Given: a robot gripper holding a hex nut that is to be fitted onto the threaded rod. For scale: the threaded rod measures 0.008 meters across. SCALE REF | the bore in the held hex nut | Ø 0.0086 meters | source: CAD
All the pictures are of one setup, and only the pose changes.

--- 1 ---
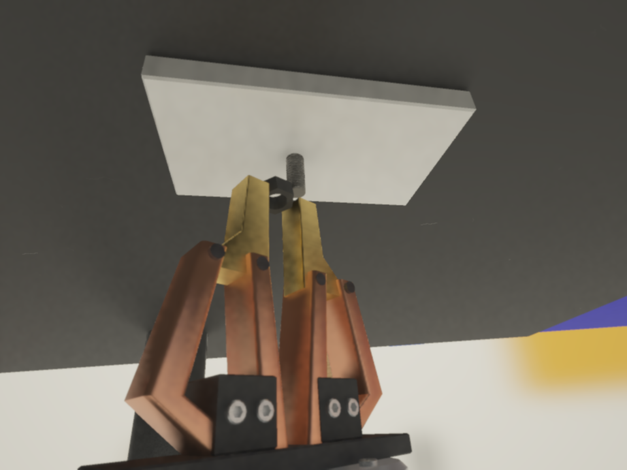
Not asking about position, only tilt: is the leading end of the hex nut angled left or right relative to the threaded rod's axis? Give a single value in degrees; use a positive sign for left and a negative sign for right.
7

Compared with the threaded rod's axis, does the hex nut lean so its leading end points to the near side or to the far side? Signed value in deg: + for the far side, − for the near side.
8

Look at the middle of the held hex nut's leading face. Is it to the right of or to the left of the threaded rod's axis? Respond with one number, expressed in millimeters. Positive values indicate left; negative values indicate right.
8.9
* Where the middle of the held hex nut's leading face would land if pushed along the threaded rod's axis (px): [274, 184]

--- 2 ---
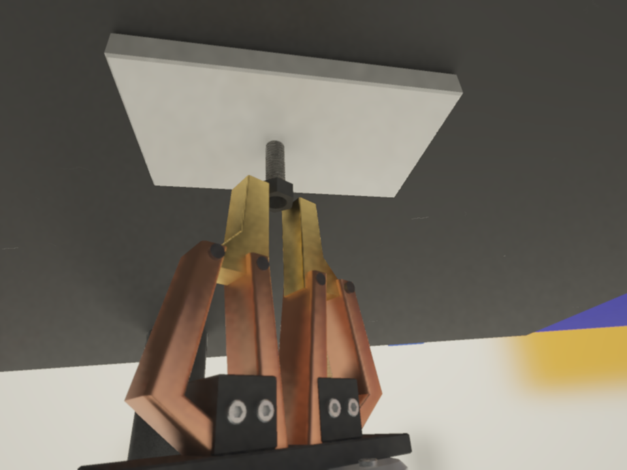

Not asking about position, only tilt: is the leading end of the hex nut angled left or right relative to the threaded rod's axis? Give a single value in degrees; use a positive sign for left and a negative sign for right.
0

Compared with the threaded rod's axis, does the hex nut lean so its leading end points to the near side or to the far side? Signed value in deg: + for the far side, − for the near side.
0

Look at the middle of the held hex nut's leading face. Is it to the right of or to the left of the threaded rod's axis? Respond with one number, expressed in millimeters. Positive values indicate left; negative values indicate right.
0.0
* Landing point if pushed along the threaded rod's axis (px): [275, 181]

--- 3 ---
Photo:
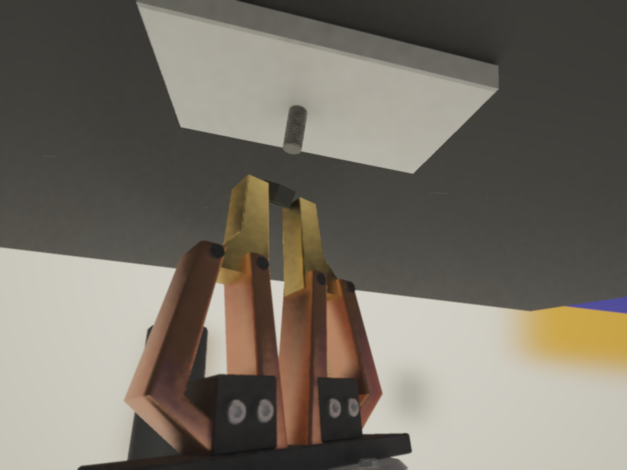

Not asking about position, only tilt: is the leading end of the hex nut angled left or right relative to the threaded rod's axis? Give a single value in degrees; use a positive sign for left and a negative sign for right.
-11

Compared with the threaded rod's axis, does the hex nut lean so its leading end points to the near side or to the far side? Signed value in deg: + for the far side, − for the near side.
-17

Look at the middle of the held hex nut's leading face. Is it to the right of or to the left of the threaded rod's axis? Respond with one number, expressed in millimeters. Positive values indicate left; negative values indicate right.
2.3
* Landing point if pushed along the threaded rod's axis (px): [286, 146]

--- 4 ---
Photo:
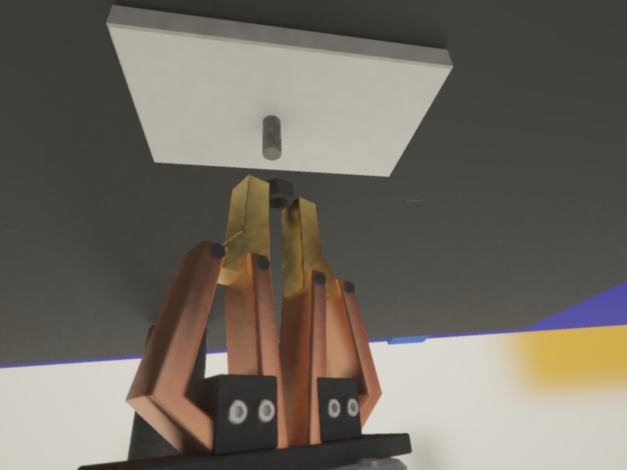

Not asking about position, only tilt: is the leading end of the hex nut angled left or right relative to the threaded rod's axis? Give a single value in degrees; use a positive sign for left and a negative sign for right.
7

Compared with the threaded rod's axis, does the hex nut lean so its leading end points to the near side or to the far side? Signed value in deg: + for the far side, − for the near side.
-5

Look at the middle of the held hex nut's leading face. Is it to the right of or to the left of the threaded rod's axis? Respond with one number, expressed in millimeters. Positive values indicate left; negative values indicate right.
-0.8
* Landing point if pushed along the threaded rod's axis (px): [274, 156]

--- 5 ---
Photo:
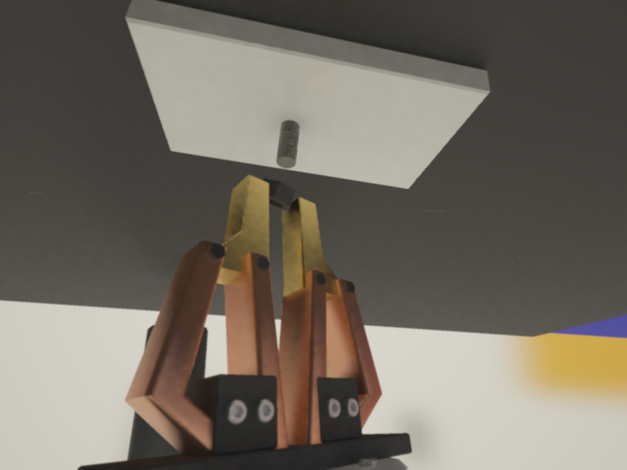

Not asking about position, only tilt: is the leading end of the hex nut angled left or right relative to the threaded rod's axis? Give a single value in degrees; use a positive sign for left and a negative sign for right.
-15

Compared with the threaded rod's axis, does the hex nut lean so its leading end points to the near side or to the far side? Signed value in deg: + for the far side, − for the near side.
-13

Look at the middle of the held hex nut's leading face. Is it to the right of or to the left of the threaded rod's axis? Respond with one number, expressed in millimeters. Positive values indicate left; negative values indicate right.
1.2
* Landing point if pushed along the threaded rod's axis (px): [282, 165]

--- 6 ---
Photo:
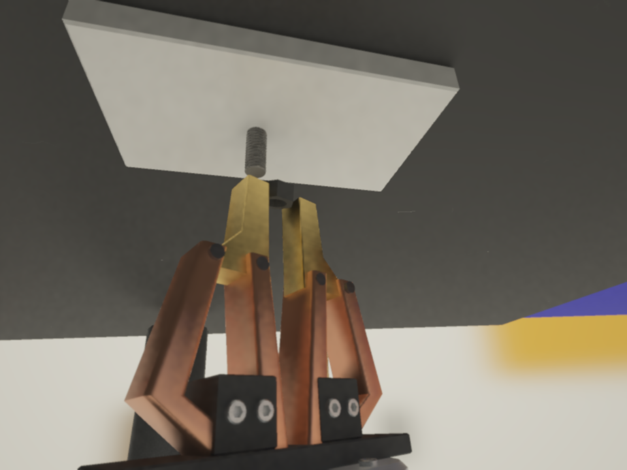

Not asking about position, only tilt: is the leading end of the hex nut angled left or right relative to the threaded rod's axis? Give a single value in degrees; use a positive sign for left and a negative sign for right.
-3

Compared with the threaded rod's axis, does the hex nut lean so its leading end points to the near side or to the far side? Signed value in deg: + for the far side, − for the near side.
-9

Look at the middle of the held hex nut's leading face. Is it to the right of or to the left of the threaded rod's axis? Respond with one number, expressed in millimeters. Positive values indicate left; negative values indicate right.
-8.0
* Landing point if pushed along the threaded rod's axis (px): [276, 183]

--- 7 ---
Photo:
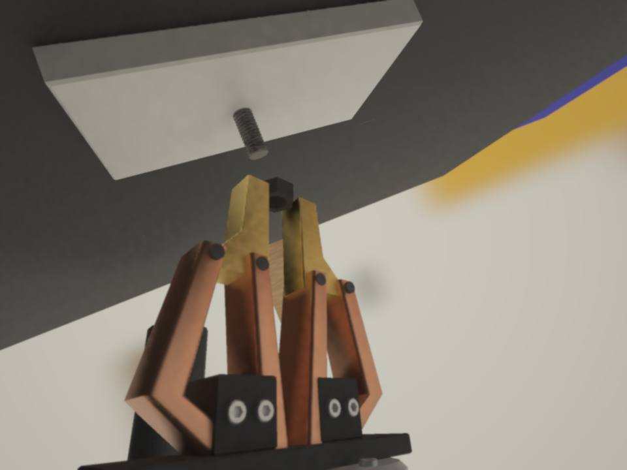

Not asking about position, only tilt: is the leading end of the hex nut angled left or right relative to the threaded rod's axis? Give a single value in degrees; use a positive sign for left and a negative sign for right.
-17

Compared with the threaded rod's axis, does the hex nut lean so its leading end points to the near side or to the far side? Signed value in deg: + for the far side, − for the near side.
23

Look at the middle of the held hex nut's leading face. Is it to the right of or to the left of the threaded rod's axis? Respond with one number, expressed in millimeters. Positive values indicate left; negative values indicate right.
-1.1
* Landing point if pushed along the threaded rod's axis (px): [262, 155]

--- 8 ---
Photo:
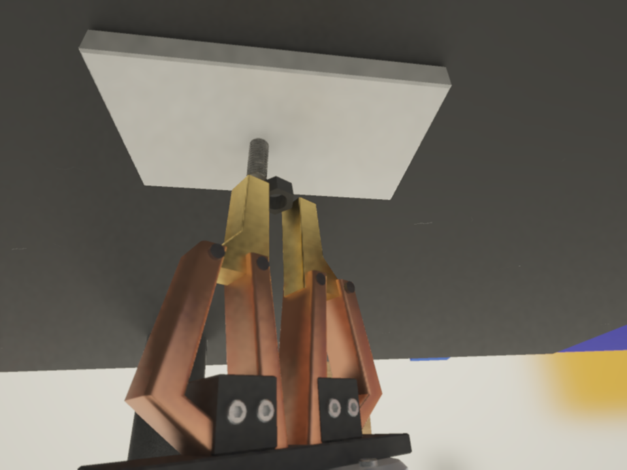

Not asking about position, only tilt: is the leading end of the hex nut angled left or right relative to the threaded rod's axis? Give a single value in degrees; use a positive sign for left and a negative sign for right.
7

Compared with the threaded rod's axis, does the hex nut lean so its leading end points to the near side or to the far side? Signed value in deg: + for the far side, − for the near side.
8

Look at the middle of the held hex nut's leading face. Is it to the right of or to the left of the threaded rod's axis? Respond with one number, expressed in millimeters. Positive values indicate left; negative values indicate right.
-7.1
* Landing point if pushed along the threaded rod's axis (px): [274, 186]
